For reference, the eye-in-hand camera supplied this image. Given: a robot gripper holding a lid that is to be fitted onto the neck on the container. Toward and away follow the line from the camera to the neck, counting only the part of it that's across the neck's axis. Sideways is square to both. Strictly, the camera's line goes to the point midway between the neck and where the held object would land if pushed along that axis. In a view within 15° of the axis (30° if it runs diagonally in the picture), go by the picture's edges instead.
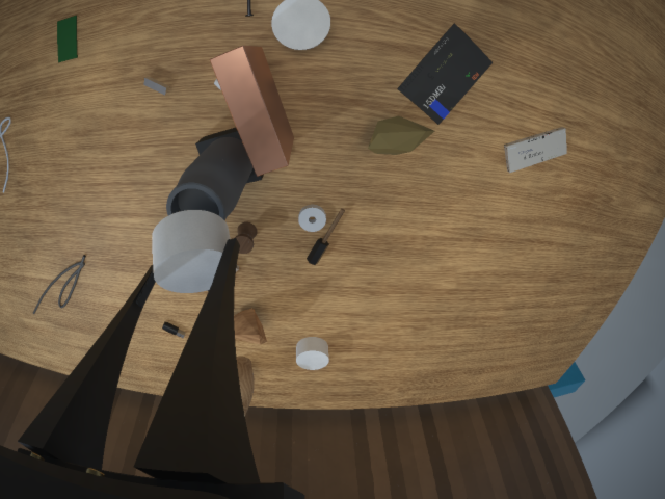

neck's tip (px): (194, 212)
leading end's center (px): (190, 235)
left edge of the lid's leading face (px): (153, 229)
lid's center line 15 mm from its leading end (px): (192, 257)
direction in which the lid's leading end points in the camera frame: [-0.33, -0.82, 0.46]
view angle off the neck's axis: 34 degrees
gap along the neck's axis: 22.9 mm
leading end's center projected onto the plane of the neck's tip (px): (201, 216)
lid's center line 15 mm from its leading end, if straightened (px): (182, 250)
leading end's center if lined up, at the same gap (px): (183, 231)
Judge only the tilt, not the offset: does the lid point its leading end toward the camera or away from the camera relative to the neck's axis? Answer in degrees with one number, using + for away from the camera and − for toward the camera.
-9
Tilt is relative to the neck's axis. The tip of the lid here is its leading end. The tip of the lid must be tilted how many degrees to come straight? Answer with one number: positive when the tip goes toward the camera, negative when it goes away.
-9°
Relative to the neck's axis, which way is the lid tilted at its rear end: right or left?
right
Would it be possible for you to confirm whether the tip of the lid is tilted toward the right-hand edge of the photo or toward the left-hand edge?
It is tilted toward the left-hand edge.
